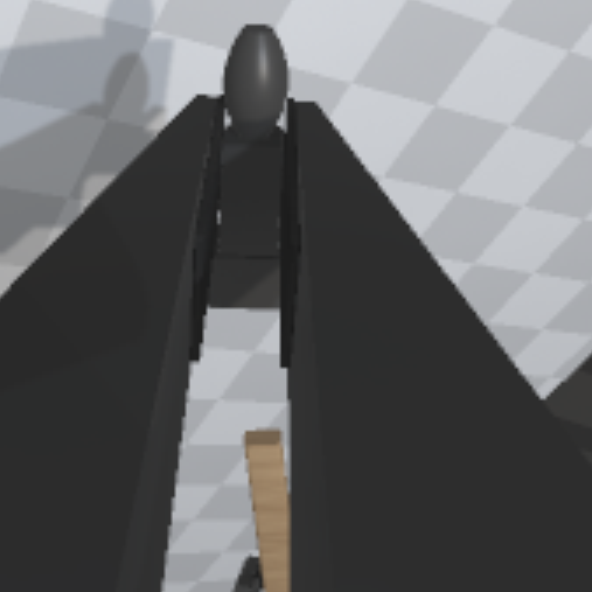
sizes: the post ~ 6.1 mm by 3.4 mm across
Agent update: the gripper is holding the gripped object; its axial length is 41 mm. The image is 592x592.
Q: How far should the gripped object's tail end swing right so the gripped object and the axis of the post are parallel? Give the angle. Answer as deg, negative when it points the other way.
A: -8

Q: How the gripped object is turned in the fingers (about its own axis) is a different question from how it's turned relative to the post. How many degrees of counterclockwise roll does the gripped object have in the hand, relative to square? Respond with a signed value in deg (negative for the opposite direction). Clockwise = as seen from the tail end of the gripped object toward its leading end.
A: 0

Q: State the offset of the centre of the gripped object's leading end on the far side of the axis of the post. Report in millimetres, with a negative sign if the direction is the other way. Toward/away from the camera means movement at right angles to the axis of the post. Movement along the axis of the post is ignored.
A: -1.3

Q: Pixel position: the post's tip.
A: (262, 437)

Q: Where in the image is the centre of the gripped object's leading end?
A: (246, 291)

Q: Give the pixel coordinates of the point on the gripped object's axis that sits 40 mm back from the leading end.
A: (257, 38)

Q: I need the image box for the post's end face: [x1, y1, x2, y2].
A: [243, 428, 281, 446]

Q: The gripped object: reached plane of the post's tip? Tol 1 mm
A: No

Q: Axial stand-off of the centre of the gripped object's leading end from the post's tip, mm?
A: 28.8 mm

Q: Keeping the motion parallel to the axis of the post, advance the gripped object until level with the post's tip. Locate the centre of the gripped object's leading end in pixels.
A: (265, 442)
